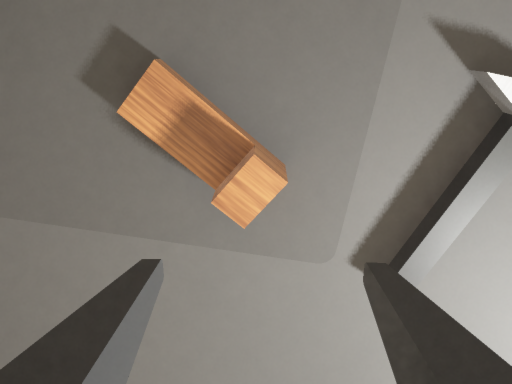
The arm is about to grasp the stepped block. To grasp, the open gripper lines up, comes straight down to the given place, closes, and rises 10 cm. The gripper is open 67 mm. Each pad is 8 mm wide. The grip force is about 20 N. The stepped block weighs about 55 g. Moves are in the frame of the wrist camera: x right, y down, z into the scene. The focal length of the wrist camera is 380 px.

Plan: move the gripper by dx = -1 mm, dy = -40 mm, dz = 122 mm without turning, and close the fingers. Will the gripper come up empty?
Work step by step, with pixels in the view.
Open fingertips: (207, 169) and (309, 170)
Their height above the table: 19 mm
Way in: clear.
The fingers overlap it by 19 mm from their tips.
Width at the pads: 38 mm
Once gripped, the pads press on it about 10° from head-on.
Weight: about 55 g
Center of mass: (217, 152), 30 mm horizontally from the middle of where it's gripped
The pads can hold that.
Answer: No

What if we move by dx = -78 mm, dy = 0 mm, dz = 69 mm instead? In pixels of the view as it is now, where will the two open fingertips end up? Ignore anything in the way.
(45, 241) and (174, 243)

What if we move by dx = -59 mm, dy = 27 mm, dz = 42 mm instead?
(54, 309) and (204, 312)
